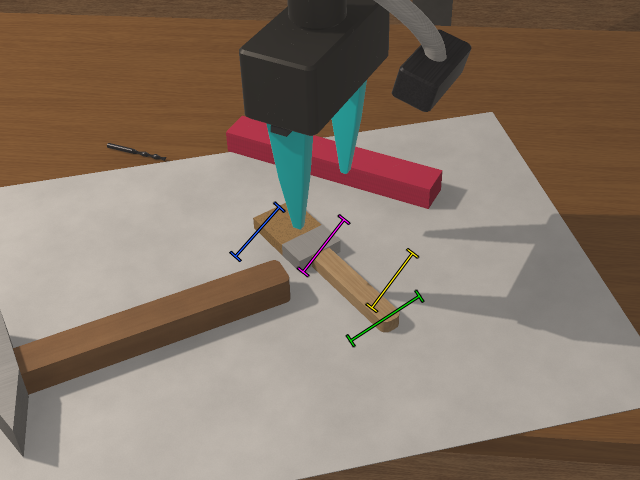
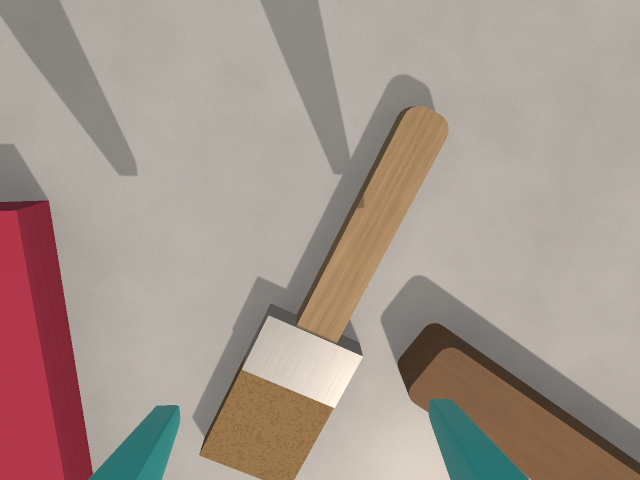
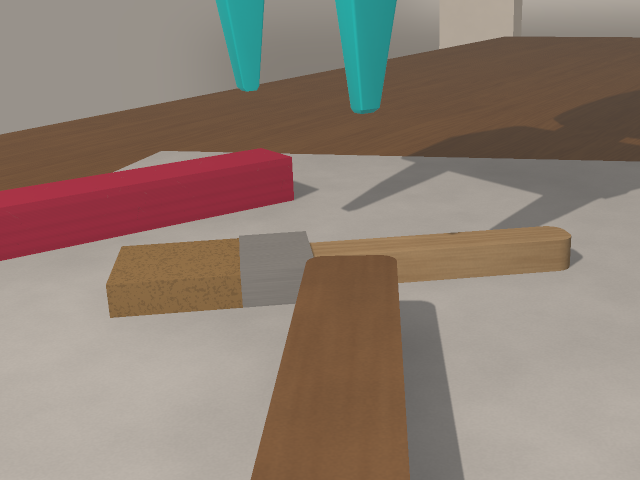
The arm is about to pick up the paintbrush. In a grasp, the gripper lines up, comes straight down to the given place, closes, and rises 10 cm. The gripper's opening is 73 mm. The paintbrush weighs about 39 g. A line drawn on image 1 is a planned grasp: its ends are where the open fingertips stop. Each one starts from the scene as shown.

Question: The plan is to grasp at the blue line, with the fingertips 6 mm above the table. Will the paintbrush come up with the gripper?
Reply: No

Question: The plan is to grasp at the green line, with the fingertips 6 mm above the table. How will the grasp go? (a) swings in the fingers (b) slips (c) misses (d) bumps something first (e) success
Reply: e
